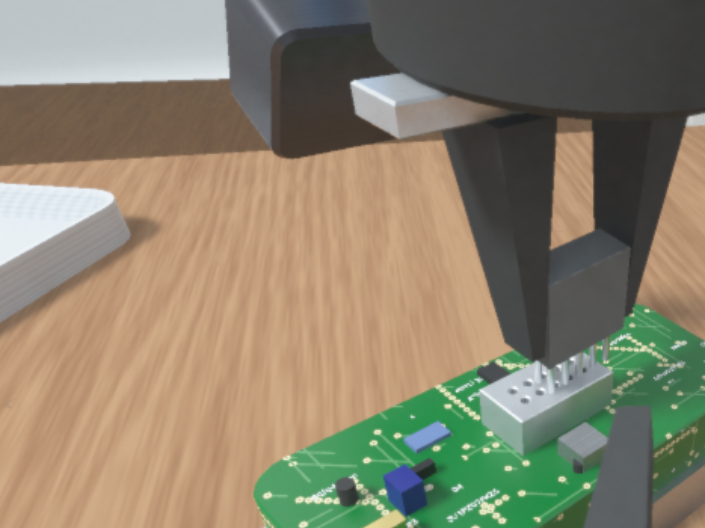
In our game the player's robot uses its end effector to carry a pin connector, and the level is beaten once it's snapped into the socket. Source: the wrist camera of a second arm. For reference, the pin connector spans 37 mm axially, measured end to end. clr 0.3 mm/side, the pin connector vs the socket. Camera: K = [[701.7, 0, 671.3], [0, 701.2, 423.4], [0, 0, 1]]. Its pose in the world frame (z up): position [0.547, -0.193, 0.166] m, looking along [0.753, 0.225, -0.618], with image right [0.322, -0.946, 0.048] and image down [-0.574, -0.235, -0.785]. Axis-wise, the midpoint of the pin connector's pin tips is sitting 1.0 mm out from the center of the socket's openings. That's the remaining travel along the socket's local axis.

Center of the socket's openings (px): (548, 379)
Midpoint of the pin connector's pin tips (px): (572, 369)
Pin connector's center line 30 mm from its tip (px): (575, 279)
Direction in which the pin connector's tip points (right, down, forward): [-0.12, 0.68, 0.72]
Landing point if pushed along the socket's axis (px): (572, 372)
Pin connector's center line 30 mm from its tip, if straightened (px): (574, 274)
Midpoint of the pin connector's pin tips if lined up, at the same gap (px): (548, 377)
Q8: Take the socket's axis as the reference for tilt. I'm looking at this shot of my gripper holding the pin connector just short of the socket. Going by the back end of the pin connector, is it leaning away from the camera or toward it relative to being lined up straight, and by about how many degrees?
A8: Toward the camera, 5°
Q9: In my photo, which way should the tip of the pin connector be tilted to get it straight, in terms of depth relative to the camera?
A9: Toward the camera
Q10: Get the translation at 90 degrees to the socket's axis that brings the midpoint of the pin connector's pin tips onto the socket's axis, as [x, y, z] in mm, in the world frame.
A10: [-6.0, 4.4, 0.1]
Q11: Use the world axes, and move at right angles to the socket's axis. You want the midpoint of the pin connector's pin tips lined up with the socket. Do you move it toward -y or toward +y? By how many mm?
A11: +y, 4 mm
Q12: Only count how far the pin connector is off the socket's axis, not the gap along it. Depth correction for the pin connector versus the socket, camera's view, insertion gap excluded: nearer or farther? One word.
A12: nearer
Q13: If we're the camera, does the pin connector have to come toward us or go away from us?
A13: toward us
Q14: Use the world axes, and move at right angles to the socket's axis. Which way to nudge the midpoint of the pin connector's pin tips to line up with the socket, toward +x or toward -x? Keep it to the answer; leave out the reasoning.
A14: -x
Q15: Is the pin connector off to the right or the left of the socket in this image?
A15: The right
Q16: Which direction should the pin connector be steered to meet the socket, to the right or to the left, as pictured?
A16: It should be steered to the left.
